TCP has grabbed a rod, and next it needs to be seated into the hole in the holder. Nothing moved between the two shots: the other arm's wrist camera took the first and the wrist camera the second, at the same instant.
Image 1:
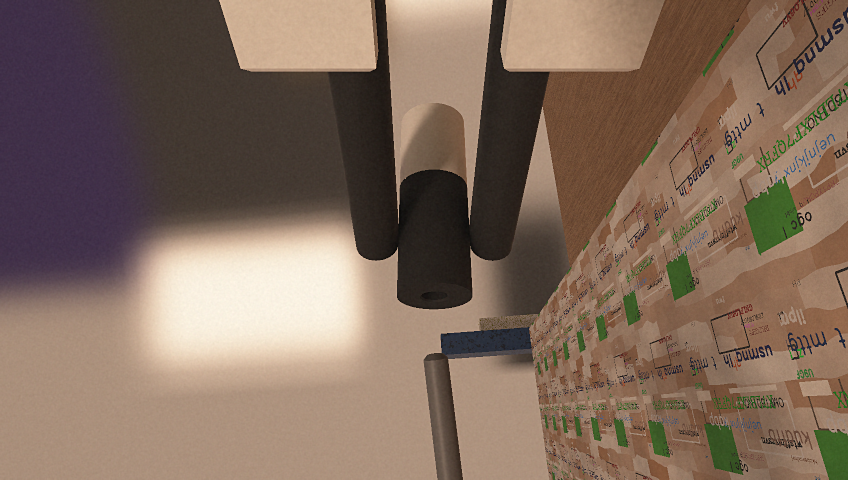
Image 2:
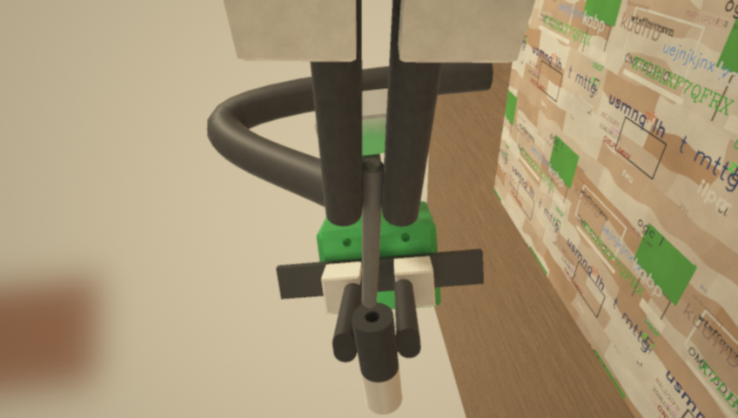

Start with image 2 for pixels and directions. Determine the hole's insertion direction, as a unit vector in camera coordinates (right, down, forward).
[0.11, 0.87, 0.47]
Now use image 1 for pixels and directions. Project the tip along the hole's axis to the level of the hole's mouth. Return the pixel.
[434, 304]
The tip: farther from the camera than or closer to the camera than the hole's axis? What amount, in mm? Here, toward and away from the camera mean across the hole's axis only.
Farther, 5.0 mm
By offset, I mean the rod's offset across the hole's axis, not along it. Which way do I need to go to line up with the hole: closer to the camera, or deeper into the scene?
Closer to the camera.
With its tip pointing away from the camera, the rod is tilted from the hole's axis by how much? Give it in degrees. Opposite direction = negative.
-21
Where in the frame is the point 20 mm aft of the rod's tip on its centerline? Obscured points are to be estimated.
[446, 447]
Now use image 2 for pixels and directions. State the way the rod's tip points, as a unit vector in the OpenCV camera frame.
[-0.01, 0.65, 0.76]
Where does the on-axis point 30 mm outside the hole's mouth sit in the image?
[364, 254]
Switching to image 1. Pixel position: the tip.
[435, 354]
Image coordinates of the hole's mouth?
[434, 296]
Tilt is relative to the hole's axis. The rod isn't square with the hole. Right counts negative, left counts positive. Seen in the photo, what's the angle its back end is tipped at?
-6°
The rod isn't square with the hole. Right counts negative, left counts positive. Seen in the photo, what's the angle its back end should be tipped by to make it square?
6°
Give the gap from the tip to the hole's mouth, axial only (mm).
11.5 mm
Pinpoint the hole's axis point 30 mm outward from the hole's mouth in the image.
[436, 442]
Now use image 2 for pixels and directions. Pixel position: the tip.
[369, 302]
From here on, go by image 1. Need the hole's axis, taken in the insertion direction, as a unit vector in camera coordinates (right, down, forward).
[0.00, -0.89, 0.46]
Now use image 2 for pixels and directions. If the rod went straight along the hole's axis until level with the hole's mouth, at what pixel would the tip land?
[372, 325]
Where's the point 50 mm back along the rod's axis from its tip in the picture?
[371, 218]
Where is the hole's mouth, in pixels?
[372, 316]
